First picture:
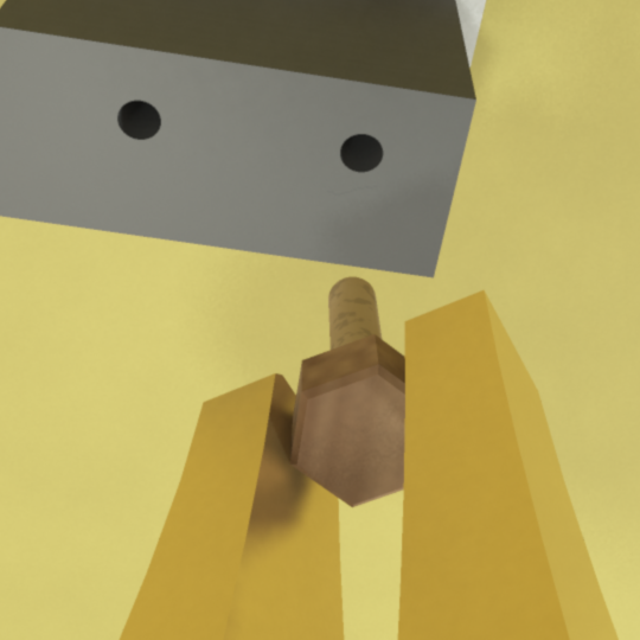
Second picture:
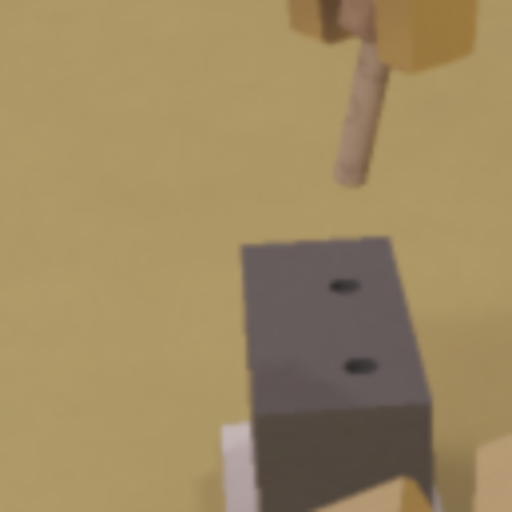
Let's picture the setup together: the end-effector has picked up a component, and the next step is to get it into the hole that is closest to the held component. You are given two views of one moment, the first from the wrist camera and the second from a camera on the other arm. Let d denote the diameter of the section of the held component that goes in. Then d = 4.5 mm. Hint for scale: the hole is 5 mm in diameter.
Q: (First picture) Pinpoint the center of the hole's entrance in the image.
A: (361, 153)
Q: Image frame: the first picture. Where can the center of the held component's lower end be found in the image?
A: (351, 296)
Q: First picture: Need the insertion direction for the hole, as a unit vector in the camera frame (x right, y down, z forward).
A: [0.02, -0.50, 0.86]
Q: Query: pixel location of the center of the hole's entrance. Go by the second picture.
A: (361, 366)
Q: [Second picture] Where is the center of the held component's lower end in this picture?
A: (348, 182)
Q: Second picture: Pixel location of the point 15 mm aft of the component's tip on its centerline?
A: (370, 80)
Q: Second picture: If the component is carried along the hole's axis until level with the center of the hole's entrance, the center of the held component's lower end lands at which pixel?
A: (353, 363)
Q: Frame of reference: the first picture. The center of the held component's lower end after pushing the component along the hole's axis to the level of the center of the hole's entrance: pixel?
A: (352, 159)
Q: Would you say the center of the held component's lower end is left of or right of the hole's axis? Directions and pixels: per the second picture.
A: left
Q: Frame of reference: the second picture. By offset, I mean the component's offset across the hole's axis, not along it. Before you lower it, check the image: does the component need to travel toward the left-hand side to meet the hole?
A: No
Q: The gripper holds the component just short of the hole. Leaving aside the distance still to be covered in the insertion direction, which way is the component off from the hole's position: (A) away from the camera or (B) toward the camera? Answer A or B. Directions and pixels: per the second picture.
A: A
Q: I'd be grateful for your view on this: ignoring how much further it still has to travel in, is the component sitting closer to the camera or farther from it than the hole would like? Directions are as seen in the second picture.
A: farther
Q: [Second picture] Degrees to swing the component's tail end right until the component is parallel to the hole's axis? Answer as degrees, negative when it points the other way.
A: -13
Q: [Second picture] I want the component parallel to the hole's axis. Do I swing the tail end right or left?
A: left
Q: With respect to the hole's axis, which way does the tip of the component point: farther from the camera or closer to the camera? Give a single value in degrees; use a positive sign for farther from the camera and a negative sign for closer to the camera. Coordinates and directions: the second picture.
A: -1
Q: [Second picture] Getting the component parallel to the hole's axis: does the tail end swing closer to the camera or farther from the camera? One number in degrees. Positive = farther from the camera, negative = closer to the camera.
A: -1
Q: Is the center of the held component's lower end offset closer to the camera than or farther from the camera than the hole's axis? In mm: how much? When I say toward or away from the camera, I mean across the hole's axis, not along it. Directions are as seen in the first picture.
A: farther, 0.8 mm
